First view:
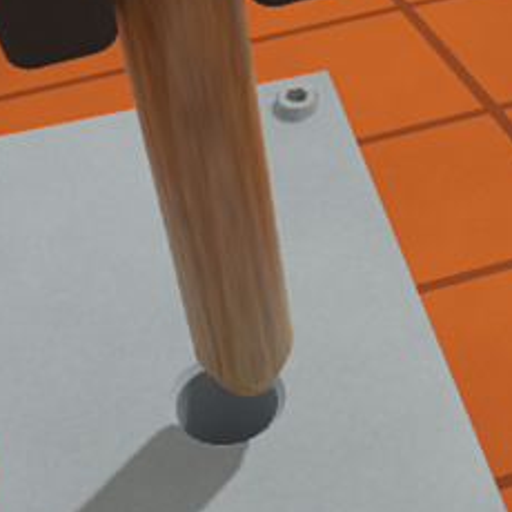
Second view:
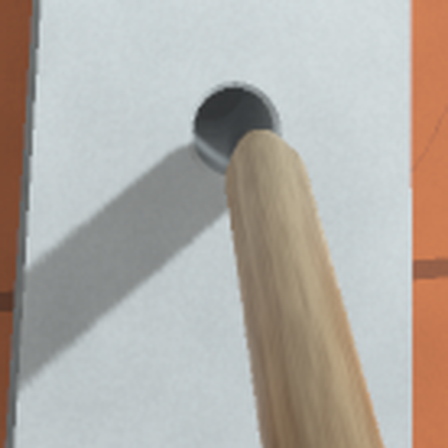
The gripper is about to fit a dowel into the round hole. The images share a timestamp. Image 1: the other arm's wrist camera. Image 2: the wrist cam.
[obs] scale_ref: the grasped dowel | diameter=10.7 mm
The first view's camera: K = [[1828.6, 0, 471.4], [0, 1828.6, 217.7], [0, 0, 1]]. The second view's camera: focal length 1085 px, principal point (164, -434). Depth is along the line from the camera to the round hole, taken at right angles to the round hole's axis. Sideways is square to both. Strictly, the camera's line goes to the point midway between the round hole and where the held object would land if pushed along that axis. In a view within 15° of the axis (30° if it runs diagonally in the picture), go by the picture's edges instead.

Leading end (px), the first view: (248, 368)
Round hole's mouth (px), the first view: (226, 399)
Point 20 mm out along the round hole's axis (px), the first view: (210, 280)
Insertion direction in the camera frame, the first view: [-0.01, 0.70, 0.72]
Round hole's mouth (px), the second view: (234, 133)
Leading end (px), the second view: (261, 154)
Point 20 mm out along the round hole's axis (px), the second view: (259, 185)
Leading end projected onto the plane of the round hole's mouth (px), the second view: (253, 141)
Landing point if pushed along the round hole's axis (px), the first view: (252, 400)
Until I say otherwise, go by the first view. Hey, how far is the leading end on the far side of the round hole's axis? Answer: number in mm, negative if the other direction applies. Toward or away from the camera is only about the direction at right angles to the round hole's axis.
-0.6
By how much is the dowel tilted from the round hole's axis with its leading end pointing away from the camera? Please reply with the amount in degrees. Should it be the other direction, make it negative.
10.7
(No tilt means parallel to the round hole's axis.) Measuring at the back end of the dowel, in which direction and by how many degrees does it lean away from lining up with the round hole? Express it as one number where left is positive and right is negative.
+2.2°
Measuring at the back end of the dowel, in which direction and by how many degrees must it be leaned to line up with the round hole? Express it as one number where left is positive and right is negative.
-2.2°
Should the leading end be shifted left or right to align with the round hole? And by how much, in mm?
Left, 2.9 mm
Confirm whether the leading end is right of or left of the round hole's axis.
Right
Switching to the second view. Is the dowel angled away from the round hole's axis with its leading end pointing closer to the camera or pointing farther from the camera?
Closer
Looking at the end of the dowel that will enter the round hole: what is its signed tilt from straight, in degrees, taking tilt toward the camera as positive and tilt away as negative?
7.2°
